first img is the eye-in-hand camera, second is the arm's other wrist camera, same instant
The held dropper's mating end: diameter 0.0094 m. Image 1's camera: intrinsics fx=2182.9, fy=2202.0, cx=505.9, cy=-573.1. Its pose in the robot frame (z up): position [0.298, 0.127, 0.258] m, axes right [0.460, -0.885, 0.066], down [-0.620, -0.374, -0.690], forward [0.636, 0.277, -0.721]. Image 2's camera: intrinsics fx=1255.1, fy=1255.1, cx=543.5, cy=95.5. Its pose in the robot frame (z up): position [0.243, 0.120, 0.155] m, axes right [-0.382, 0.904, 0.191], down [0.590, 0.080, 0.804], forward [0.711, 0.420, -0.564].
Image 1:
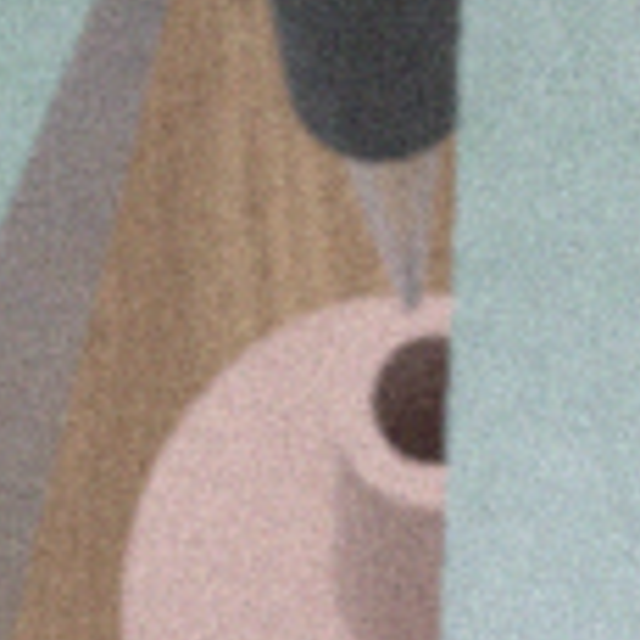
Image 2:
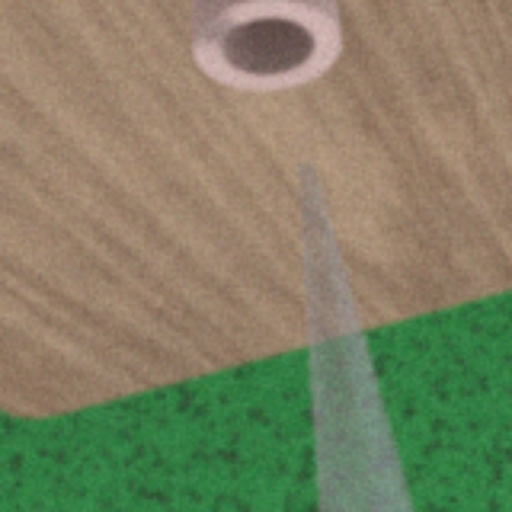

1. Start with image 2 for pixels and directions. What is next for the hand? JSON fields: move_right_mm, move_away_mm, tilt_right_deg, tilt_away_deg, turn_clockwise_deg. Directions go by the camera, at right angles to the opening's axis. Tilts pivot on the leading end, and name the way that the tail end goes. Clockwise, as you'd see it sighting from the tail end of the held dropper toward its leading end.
{"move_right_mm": -3.2, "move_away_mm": -0.9, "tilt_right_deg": -3, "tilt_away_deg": 5, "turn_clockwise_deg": 0}
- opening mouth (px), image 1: [435, 399]
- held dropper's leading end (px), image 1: [410, 301]
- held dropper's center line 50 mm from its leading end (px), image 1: [381, 57]
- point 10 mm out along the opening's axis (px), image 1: [439, 356]
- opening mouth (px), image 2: [268, 47]
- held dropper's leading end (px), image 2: [305, 166]
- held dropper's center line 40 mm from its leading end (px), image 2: [359, 475]
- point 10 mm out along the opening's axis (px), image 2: [273, 110]
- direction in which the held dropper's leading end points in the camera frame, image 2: [-0.25, -0.74, 0.62]
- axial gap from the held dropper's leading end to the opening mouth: 18 mm
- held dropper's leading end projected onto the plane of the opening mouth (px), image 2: [294, 49]
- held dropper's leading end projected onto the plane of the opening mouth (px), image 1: [403, 381]

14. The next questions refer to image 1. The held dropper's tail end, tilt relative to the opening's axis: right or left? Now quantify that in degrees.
left, 4°

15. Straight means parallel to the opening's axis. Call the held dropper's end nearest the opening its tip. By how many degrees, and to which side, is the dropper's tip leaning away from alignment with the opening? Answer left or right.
4 degrees, right
